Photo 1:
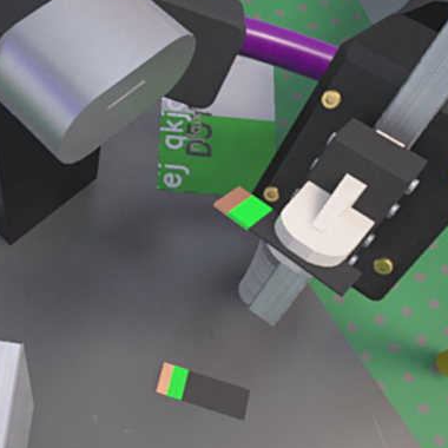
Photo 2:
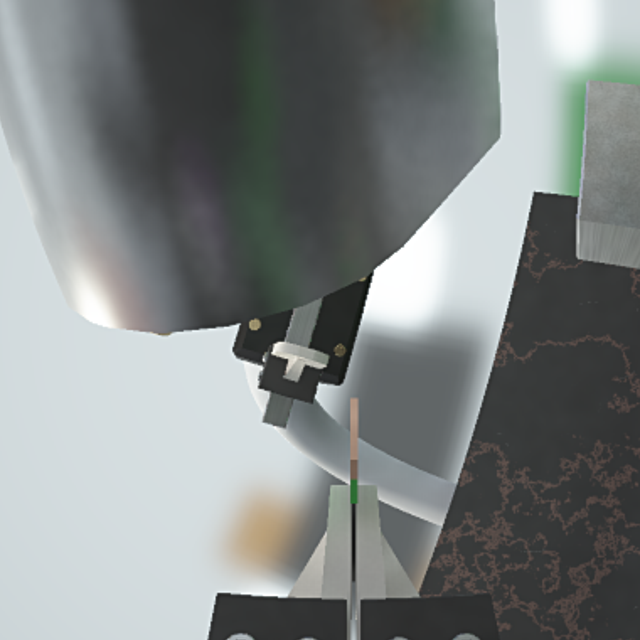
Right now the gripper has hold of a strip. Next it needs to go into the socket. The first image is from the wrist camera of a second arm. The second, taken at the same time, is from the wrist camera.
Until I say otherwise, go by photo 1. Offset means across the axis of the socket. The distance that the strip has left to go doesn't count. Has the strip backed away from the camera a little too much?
No
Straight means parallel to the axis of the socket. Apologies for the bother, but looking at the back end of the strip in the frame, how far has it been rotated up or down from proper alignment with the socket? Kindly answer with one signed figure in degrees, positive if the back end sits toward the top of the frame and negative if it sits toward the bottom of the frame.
+6.7°
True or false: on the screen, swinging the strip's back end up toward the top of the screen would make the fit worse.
True
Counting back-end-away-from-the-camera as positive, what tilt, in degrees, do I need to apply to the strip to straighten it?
2.7 degrees
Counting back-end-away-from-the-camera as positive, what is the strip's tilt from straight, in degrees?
-2.7 degrees
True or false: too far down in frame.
True
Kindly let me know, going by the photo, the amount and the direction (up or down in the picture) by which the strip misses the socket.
Down, 2.5 mm
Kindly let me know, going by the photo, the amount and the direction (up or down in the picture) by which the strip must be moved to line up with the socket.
Up, 2.5 mm
